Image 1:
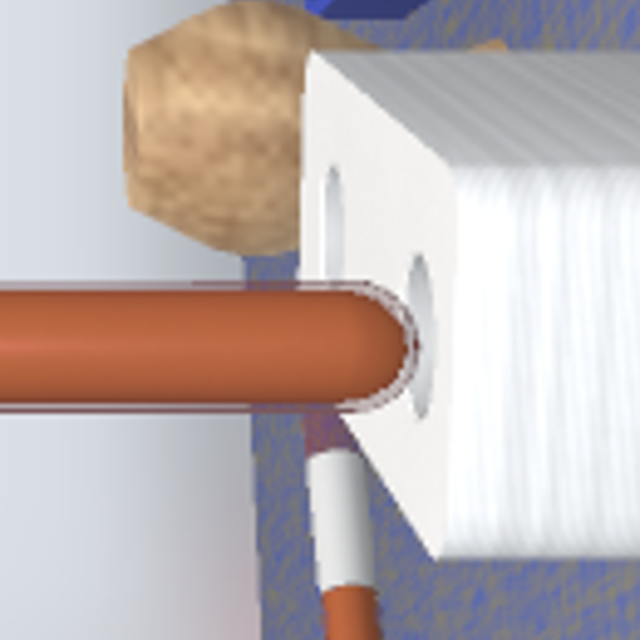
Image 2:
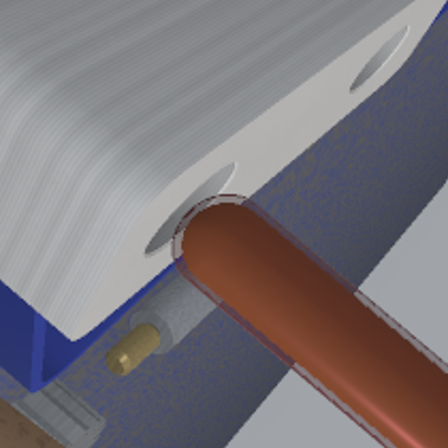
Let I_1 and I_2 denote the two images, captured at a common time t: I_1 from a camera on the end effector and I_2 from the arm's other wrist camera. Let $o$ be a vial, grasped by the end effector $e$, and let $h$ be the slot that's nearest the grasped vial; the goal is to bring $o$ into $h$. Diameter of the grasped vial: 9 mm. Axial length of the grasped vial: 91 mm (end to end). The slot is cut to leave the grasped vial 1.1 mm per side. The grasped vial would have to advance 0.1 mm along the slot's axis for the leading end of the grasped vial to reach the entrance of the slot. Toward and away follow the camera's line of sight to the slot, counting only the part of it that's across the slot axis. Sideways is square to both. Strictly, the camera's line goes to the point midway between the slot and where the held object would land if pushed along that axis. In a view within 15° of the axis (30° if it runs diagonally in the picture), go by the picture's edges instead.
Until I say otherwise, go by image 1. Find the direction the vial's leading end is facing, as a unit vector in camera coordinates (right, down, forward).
[1.00, 0.00, 0.00]
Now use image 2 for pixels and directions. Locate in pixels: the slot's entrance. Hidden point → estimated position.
(193, 208)
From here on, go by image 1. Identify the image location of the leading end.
(417, 346)
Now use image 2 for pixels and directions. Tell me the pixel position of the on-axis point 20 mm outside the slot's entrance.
(337, 329)
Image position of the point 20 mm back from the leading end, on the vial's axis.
(334, 335)
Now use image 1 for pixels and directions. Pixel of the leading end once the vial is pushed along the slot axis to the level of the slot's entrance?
(419, 346)
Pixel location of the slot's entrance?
(416, 336)
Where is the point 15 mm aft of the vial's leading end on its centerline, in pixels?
(196, 346)
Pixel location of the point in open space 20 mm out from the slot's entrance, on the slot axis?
(123, 336)
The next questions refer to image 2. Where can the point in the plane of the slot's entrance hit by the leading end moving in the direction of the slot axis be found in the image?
(187, 211)
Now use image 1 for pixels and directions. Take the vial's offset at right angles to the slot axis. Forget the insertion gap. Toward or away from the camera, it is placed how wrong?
Too much toward the camera
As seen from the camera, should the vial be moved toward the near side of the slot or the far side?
far
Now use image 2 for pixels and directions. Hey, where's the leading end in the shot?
(189, 212)
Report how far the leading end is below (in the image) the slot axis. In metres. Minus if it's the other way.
0.0005
